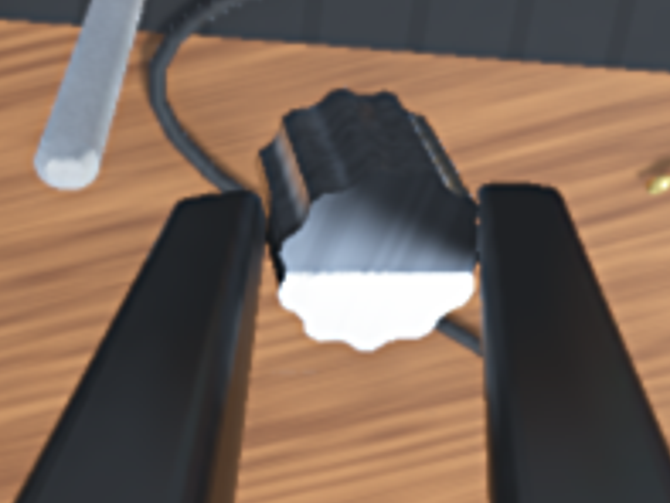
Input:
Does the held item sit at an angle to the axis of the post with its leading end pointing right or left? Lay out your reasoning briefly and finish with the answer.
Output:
Leading end at [347, 171]
10 mm back along its center line: [372, 229]
If it were straight, that would be at [353, 233]
The difference has a component of 18.4 px right
At about 11.26 px/mm, that's 18.4 / 11.26 = 1.6 mm
Its rear end leans asin(1.6 / 10) = 9° that way, so its leading end points left
Answer: left
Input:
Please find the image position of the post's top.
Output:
[64, 171]
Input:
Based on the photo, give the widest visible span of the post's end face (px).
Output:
37 px
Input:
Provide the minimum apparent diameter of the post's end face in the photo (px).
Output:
29 px
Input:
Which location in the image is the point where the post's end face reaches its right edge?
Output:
[83, 172]
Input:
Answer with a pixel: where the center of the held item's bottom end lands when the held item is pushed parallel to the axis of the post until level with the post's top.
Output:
[346, 162]
